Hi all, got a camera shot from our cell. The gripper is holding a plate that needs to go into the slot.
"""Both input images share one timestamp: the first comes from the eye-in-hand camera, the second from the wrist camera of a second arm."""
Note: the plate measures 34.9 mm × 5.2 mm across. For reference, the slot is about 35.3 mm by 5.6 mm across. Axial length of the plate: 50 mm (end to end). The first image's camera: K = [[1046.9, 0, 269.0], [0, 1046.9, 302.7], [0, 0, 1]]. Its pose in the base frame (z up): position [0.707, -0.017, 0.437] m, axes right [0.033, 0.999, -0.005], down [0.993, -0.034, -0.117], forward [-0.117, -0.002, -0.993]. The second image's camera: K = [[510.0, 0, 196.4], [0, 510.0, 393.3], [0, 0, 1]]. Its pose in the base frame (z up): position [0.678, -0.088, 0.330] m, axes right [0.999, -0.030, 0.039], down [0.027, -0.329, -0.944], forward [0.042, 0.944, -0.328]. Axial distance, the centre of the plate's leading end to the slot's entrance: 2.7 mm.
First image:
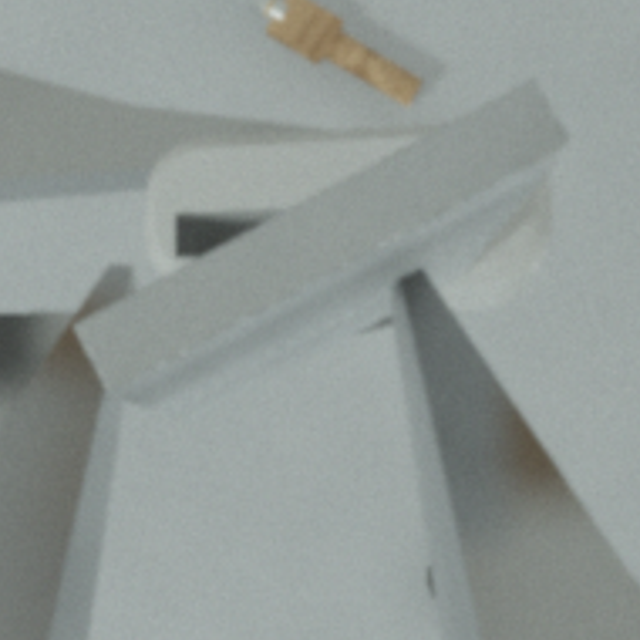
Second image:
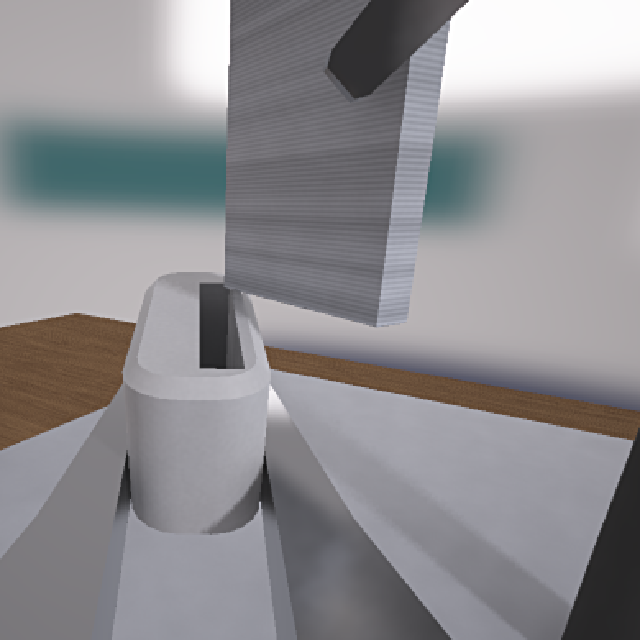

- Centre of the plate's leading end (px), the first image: (313, 330)
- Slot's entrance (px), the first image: (320, 230)
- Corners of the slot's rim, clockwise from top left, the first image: (175, 213), (472, 200), (473, 248), (174, 258)
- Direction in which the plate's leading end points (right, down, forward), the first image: [0.03, 0.15, 0.99]
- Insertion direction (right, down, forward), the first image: [0.18, 0.14, 0.97]
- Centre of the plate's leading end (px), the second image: (299, 302)
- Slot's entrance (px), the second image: (217, 317)
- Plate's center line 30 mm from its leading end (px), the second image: (316, 70)
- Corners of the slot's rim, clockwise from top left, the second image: (199, 283), (229, 283), (244, 369), (199, 368)
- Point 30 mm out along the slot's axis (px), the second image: (224, 89)
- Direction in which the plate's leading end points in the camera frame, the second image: [0.00, 0.94, 0.35]
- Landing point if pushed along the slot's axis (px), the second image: (297, 319)
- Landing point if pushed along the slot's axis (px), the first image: (317, 333)
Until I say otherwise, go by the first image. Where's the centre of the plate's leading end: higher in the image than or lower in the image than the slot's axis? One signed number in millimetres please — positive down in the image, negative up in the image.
12.2
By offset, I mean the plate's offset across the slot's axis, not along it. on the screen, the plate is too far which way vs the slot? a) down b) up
a
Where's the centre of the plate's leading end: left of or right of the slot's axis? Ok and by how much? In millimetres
Left, 0.4 mm
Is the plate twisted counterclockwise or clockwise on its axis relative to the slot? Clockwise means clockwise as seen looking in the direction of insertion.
Counterclockwise
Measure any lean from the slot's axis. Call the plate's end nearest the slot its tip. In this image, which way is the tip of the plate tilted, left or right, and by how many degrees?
Left, 9 degrees
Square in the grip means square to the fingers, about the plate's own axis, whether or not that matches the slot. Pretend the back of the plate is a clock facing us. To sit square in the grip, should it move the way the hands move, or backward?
It should move the way the hands move, 28°.
